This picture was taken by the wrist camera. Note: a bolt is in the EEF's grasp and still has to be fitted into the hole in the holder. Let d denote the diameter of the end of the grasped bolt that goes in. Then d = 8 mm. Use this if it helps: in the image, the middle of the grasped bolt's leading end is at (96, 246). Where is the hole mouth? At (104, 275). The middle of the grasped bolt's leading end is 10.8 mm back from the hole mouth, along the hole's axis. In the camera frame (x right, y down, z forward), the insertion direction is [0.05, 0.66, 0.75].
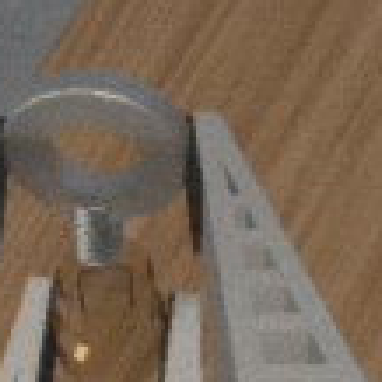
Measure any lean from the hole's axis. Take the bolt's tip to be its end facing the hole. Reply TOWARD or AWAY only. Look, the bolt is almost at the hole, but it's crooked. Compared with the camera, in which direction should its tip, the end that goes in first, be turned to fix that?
AWAY
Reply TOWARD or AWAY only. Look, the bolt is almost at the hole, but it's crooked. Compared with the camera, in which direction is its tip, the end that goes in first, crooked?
TOWARD
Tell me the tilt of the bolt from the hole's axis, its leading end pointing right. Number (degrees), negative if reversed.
-4
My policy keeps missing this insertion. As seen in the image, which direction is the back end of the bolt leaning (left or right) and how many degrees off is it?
Right, 4 degrees
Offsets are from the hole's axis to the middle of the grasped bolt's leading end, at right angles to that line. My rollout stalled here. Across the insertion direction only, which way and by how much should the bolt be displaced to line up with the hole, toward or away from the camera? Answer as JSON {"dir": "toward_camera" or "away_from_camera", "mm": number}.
{"dir": "away_from_camera", "mm": 1.4}
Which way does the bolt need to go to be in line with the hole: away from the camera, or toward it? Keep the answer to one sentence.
It needs to go away from the camera.
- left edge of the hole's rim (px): (76, 279)
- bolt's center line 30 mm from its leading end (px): (95, 105)
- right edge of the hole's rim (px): (131, 272)
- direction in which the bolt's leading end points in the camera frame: [-0.01, 0.75, 0.67]
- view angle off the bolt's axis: 39 degrees
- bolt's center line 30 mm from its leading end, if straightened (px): (82, 125)
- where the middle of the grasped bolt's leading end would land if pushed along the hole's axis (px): (100, 284)
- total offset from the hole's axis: 1.6 mm
